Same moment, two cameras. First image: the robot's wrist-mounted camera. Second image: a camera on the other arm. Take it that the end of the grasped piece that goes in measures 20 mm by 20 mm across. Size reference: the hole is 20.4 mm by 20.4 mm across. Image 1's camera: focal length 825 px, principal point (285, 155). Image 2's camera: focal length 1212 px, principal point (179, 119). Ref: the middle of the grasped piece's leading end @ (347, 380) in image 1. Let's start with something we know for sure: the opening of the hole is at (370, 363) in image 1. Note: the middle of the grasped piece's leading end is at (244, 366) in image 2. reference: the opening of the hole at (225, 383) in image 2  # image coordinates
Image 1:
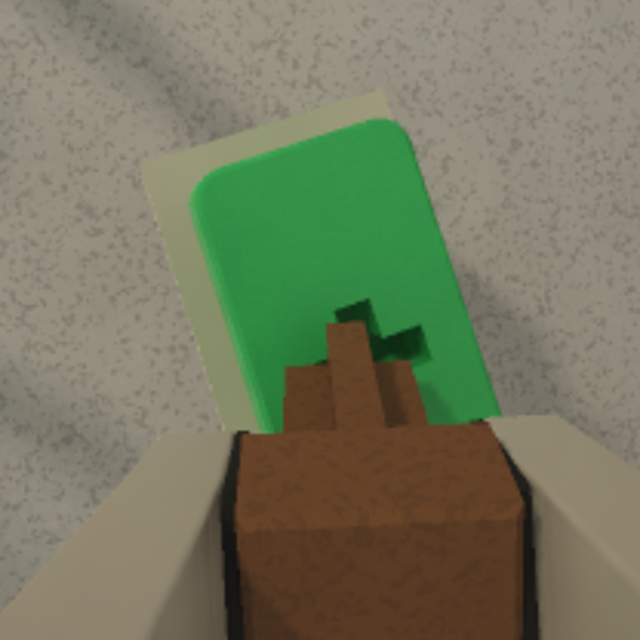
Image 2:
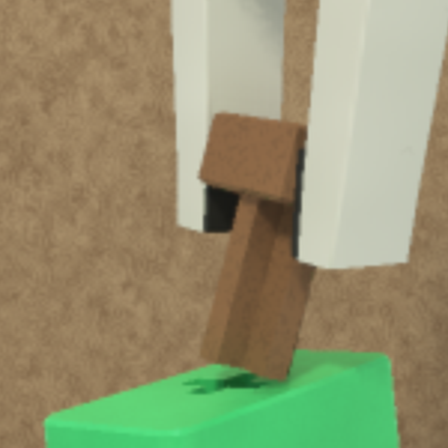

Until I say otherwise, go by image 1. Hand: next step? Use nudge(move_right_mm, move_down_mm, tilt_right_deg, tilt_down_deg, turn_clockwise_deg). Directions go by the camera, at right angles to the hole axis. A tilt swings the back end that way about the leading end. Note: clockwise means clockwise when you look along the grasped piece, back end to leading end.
nudge(4.8, -1.9, 9, -18, -14)
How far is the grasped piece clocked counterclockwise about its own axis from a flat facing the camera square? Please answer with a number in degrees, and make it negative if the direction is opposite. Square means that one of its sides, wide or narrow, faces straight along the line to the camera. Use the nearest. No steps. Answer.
-5.1
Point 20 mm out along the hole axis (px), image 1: (407, 387)
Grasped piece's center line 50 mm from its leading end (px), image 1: (383, 630)
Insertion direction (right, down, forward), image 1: [-0.16, 0.08, 0.98]
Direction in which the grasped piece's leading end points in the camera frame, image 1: [0.00, -0.24, 0.97]
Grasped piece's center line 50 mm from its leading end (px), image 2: (303, 136)
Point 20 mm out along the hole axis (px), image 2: (216, 289)
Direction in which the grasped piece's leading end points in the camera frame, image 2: [-0.25, 0.96, -0.06]
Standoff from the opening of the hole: 3.7 mm
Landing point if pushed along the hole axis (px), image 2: (246, 384)
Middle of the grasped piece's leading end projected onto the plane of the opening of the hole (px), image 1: (342, 375)
